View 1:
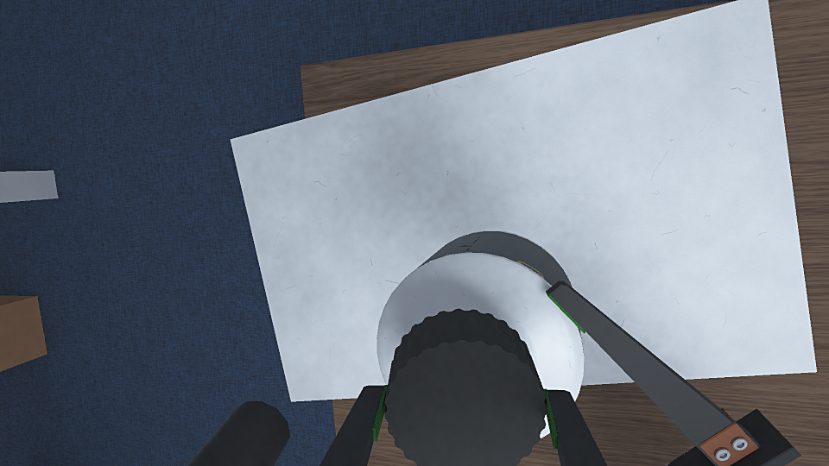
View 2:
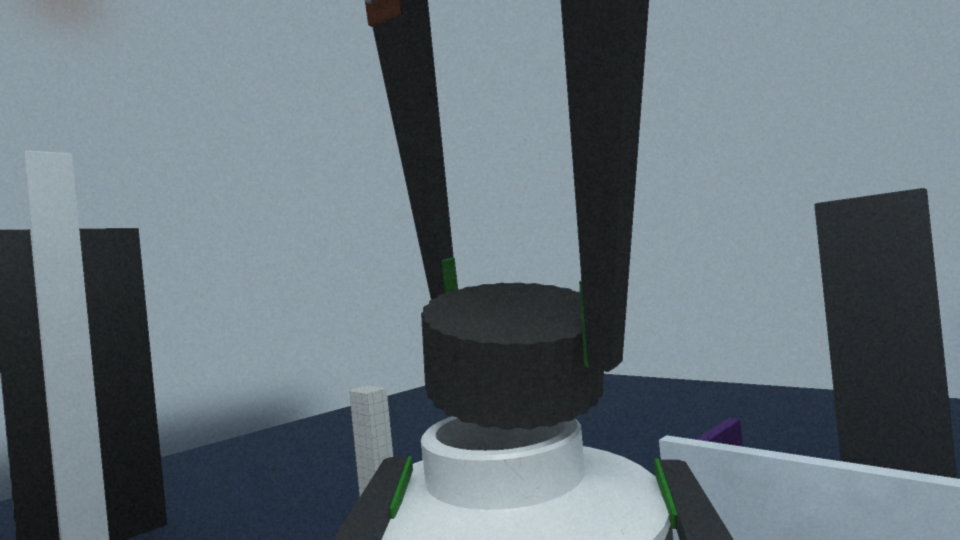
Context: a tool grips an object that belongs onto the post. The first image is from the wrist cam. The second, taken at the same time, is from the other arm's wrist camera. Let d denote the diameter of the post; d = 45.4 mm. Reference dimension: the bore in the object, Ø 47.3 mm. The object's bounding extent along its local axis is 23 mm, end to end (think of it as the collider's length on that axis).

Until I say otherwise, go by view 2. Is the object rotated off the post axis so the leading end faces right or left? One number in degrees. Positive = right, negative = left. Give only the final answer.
-4
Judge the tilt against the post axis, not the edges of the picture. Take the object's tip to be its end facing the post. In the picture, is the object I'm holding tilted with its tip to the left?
Yes
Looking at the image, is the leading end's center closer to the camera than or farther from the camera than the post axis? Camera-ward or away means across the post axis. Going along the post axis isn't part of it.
farther
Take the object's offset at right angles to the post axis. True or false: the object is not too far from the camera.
False
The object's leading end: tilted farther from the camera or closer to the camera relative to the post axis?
farther
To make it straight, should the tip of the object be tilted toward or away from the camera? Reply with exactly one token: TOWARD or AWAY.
TOWARD
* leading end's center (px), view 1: [461, 374]
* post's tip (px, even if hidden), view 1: [466, 376]
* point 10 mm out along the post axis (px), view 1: [461, 388]
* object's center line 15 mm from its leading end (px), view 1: [463, 398]
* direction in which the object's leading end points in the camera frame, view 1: [0.04, -0.27, 0.96]
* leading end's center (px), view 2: [513, 382]
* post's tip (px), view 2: [500, 427]
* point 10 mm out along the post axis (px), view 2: [497, 392]
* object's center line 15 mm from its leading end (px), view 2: [513, 334]
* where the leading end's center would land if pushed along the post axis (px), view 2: [517, 422]
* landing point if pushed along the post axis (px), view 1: [467, 360]
